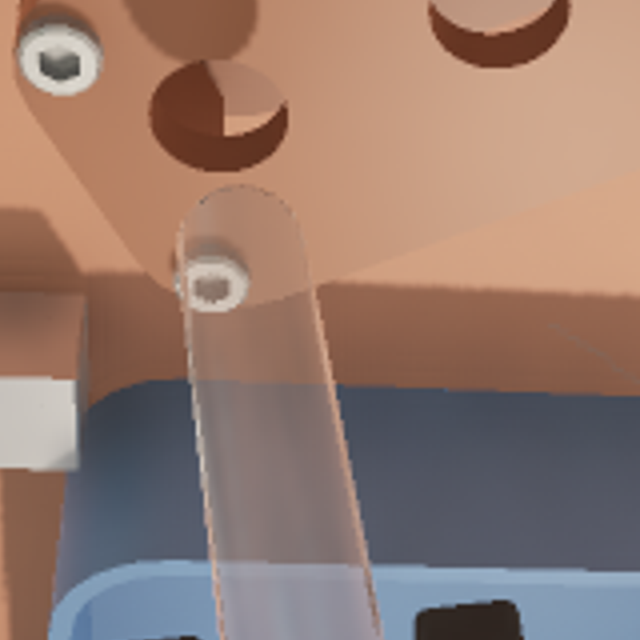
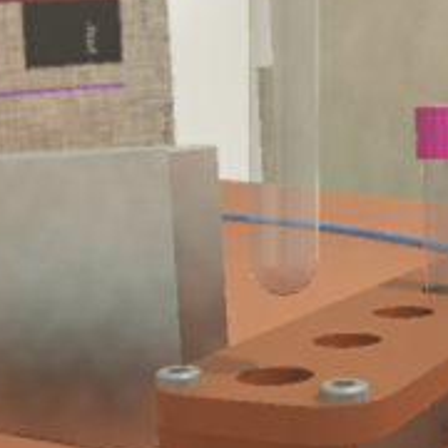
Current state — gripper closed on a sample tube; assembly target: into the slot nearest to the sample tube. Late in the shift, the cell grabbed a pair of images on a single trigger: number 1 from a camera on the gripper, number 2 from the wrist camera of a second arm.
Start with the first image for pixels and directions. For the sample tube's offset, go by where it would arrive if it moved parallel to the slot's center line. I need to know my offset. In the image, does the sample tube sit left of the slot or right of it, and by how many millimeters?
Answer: Right of it, 1.7 mm
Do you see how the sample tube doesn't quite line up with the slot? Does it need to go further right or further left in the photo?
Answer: It needs to go further left.
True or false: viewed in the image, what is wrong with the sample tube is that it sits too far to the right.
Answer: True
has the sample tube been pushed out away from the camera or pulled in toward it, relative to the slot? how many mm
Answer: pushed out away from the camera, 0.7 mm
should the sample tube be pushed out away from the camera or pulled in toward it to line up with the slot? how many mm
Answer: pulled in toward the camera, 0.7 mm
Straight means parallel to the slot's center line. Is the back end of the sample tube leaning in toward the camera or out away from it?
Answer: toward
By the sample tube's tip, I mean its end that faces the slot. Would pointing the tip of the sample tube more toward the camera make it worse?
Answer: No
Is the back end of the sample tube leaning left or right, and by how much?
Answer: Right, 6°
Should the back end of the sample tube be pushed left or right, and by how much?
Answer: Left, 6°
